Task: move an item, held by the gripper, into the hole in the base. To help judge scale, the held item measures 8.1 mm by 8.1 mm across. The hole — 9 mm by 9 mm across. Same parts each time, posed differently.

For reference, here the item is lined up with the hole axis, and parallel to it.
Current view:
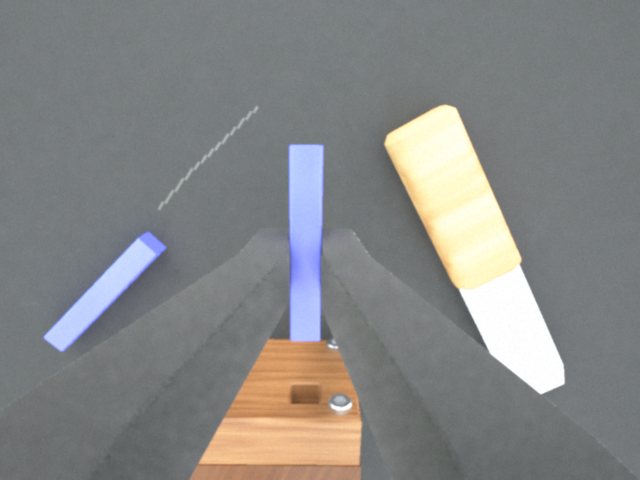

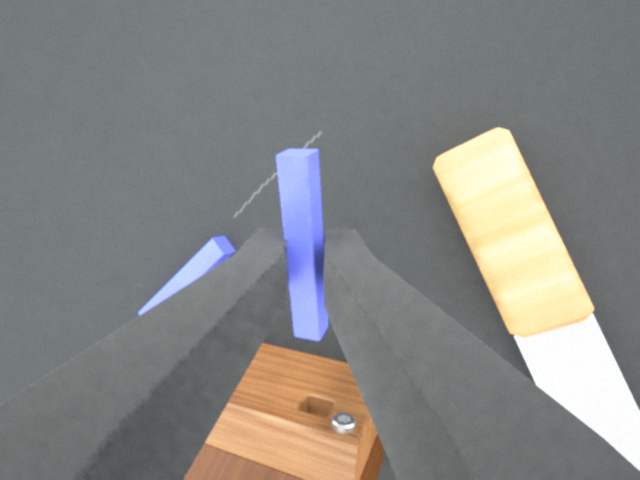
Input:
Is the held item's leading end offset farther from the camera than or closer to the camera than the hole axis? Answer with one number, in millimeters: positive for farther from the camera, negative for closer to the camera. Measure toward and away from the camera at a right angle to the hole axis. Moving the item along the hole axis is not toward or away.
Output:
2.7
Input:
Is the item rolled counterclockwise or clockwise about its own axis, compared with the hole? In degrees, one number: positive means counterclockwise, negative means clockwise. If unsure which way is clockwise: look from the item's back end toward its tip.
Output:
1
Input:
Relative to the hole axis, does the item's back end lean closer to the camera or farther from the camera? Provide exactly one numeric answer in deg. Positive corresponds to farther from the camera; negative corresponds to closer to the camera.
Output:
-16
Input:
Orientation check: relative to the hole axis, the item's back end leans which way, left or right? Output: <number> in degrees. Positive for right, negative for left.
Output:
-7
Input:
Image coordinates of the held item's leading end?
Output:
(311, 330)
